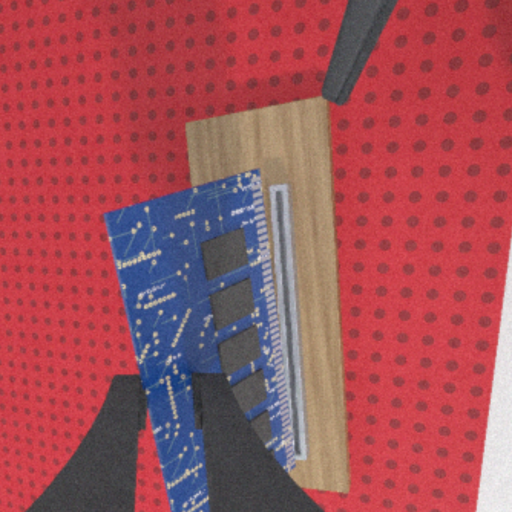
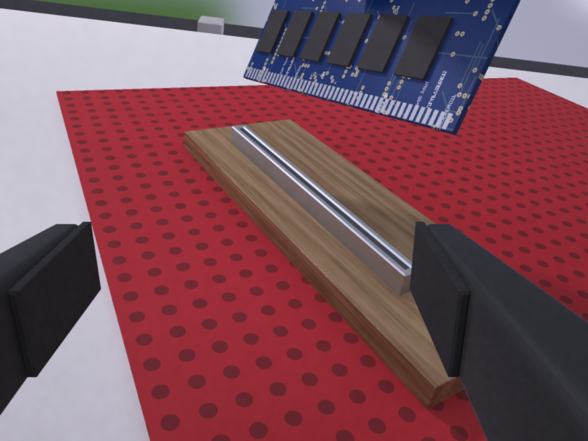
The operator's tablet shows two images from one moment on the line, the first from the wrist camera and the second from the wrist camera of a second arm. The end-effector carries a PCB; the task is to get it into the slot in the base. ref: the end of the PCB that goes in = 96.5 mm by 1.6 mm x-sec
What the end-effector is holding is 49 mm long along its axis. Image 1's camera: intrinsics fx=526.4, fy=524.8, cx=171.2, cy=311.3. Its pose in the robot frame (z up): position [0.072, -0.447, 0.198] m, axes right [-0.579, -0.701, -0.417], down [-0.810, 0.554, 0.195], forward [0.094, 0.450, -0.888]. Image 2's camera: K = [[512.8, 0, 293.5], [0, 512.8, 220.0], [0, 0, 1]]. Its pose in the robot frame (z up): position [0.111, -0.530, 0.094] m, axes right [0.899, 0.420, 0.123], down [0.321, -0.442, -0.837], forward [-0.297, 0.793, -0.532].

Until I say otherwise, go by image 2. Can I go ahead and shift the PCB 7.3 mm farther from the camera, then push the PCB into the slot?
Not yet. Swing the PCB's rear end 15° left and 26° closer to the camera, pivoting on its leading end. Twist it 3° counterclockwise, as seen from its rear end. Then make that move, and guide it straight in.
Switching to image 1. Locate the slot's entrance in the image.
(288, 328)
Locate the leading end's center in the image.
(277, 332)
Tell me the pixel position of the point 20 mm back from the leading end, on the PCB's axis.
(230, 358)
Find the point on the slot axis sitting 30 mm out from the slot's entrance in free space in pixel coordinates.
(266, 350)
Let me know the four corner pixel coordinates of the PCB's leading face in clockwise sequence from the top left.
(256, 177), (261, 177), (295, 460), (291, 458)
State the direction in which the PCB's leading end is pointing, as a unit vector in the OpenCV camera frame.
[0.76, -0.35, 0.55]
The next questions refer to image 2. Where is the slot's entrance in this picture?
(308, 183)
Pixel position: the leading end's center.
(322, 99)
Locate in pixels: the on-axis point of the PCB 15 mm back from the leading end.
(344, 49)
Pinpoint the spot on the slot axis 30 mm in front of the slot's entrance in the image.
(322, 96)
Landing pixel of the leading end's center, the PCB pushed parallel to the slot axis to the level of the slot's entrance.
(307, 194)
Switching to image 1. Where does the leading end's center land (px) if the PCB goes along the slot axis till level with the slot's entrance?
(299, 311)
